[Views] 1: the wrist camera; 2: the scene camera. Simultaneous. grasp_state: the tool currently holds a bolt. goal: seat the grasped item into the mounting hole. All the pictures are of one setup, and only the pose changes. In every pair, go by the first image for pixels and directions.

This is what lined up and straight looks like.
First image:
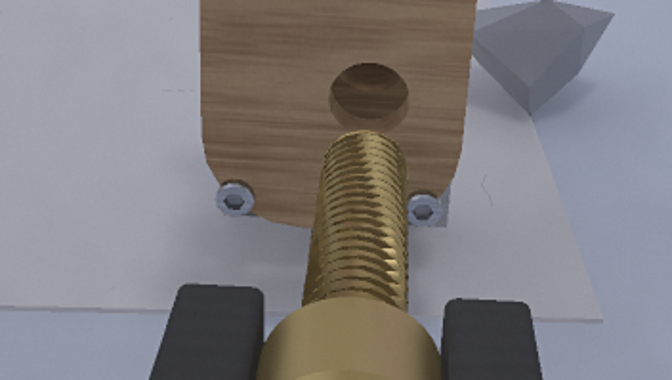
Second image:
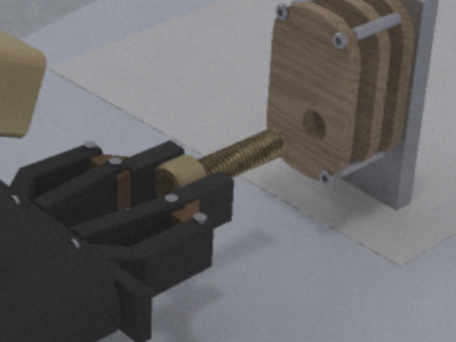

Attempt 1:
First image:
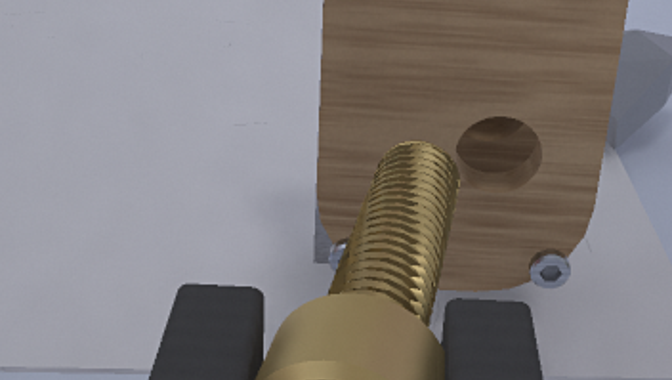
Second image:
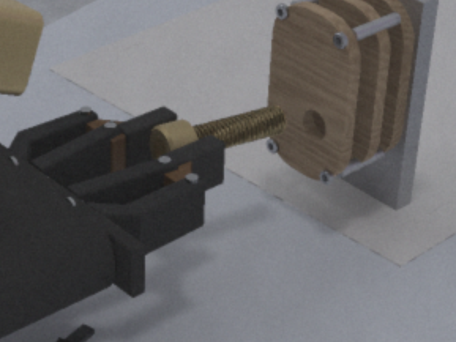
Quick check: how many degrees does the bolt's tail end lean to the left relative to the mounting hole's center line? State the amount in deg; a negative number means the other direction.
9
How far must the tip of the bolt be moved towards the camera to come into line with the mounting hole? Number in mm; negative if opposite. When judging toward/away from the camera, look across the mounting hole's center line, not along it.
-2
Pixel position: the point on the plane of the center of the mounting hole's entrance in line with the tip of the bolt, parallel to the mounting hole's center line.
x=417, y=149

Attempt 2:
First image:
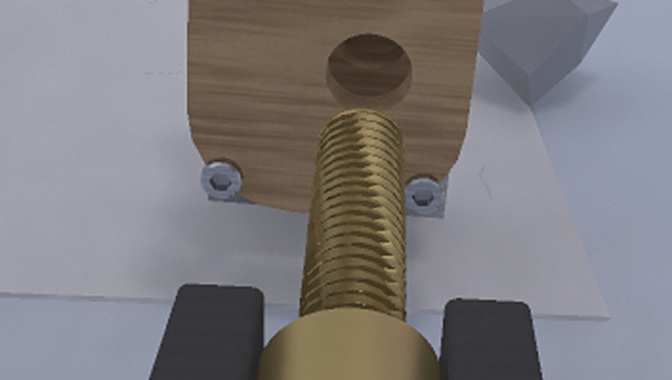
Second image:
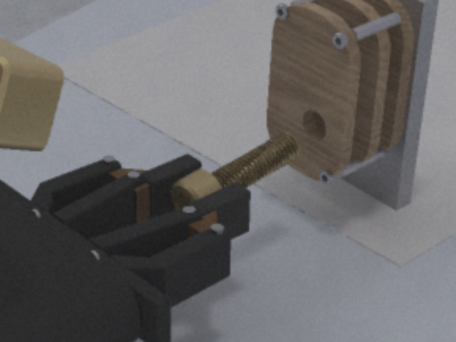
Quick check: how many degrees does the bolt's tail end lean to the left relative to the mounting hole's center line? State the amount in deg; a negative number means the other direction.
0
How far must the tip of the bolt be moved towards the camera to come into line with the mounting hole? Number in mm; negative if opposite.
5
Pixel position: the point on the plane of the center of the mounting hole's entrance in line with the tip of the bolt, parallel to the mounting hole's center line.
x=363, y=103

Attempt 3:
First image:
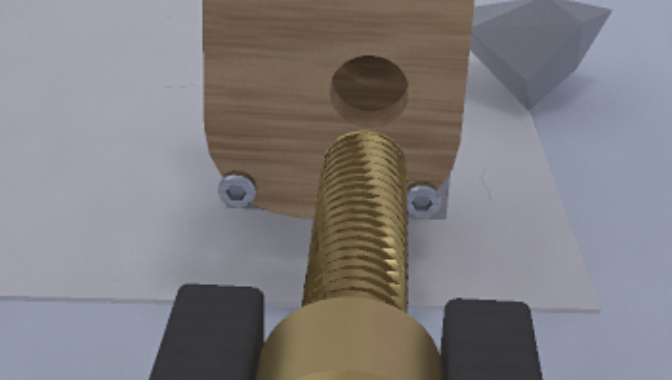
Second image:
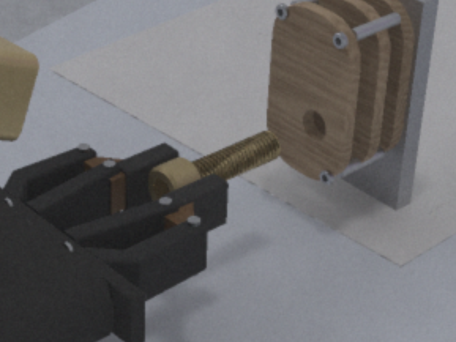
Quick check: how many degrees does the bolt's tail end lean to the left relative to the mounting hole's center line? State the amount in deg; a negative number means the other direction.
0
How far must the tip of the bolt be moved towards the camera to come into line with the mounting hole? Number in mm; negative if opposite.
0
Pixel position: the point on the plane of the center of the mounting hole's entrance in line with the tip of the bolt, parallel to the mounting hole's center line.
x=369, y=92
